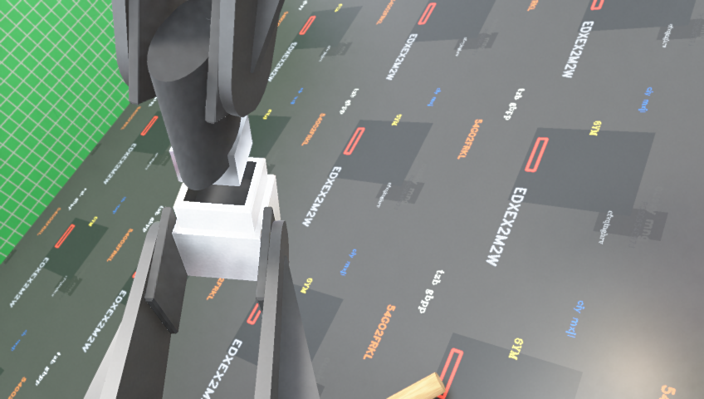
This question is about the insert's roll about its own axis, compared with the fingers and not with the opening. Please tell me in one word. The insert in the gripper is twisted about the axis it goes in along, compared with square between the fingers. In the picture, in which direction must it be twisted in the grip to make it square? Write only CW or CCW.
CW

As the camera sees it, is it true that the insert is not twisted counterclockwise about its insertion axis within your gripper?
No
